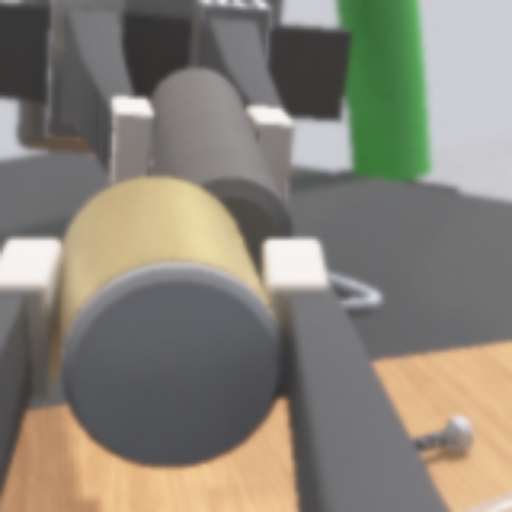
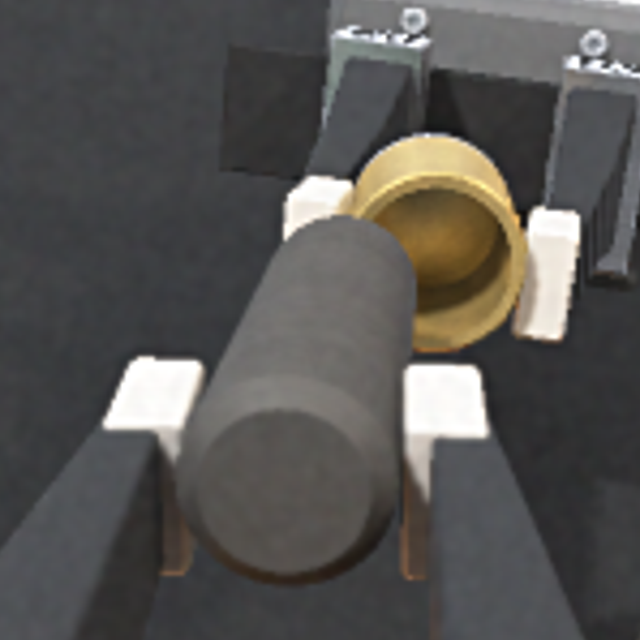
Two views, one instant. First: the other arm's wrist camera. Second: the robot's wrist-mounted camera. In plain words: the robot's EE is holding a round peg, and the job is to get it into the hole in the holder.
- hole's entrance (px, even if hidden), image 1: (152, 264)
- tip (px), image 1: (230, 245)
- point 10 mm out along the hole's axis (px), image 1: (147, 236)
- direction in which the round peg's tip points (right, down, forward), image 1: [0.09, 0.41, -0.91]
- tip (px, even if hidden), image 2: (342, 286)
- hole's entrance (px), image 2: (435, 264)
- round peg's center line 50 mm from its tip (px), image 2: (305, 417)
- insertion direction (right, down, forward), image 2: [0.02, -0.37, 0.93]
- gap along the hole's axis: 10 mm
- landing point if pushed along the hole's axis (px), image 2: (345, 266)
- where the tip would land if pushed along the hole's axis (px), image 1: (240, 272)
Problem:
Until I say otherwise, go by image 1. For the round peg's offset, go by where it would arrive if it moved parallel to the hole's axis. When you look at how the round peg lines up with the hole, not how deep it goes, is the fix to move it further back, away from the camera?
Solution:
No
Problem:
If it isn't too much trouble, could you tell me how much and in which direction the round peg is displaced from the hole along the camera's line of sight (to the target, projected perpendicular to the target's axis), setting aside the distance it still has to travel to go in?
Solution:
4 mm away from the camera
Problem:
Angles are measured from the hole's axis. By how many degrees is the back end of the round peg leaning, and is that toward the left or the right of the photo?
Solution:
2°, toward the right.
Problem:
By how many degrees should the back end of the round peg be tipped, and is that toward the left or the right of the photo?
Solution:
2°, toward the left.
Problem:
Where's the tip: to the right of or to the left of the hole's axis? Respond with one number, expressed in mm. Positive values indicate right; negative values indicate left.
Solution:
10
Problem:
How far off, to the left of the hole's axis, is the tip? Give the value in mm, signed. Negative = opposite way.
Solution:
-10
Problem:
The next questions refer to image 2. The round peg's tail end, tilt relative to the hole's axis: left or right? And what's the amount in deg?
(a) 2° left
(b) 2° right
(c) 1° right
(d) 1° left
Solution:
a
